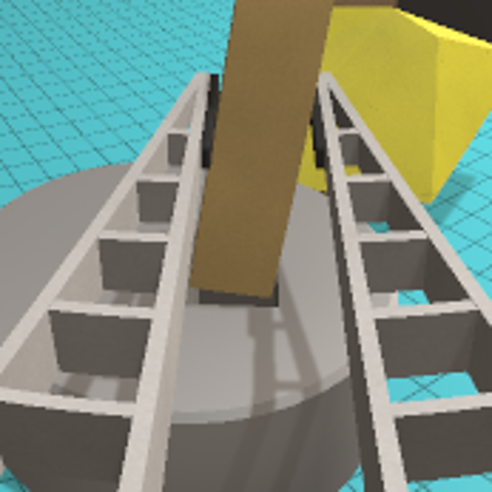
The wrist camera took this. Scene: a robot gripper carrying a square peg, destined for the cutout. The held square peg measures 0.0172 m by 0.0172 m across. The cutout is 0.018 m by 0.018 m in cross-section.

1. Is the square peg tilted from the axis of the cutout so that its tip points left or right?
Left

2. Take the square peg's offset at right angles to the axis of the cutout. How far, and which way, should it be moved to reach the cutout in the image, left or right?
1.4 mm right

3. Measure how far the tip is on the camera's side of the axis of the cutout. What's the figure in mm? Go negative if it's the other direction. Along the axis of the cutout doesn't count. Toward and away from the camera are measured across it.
1.9

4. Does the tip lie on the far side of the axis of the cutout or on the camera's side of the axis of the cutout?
Camera's side

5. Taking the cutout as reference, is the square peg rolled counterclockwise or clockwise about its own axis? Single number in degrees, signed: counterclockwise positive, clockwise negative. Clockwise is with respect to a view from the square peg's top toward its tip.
-0.2

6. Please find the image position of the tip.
(231, 269)

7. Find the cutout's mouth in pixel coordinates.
(237, 280)

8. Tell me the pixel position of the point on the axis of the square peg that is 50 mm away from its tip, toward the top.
(268, 75)

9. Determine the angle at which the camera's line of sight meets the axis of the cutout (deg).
50.4°

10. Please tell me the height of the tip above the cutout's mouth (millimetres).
5.1 mm

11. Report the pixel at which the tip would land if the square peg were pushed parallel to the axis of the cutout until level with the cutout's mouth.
(230, 285)

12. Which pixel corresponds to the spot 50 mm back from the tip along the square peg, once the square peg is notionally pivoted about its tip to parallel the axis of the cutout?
(238, 72)
